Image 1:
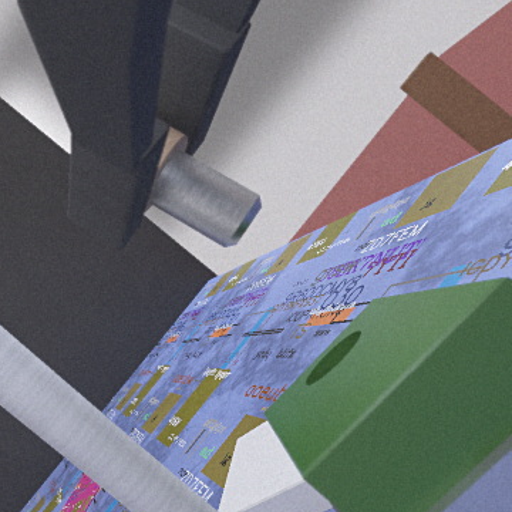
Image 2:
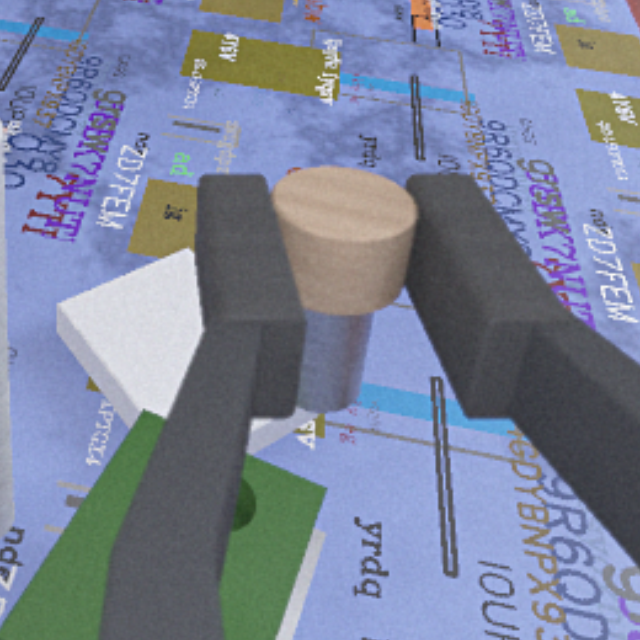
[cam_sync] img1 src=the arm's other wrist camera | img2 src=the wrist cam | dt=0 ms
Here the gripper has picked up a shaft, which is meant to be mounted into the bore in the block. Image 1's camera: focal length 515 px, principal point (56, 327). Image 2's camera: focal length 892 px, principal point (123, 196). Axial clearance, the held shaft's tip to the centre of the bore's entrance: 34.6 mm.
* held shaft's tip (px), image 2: (314, 391)
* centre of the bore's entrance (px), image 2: (213, 496)
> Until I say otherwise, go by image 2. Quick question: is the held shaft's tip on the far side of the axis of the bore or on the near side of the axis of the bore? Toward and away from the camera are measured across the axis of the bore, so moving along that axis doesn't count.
near side
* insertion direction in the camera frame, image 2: [-0.14, 0.85, 0.50]
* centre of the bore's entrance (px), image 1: (332, 358)
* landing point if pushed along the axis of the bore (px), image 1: (372, 319)
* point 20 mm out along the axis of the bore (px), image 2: (233, 421)
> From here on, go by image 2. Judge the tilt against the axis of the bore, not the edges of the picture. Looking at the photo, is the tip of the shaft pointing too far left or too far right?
It's pointing too far right.
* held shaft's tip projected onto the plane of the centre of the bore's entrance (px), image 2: (269, 527)
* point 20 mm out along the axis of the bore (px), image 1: (262, 303)
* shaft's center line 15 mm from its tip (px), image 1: (195, 195)
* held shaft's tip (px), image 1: (249, 226)
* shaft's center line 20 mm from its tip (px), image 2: (329, 295)
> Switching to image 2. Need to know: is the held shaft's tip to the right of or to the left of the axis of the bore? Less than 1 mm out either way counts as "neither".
right
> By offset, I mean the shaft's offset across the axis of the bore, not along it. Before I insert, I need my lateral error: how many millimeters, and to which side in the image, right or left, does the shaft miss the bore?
12 mm, right
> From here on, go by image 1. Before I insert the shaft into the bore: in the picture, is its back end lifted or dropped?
Dropped
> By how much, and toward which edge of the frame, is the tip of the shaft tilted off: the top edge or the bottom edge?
7° toward the top edge
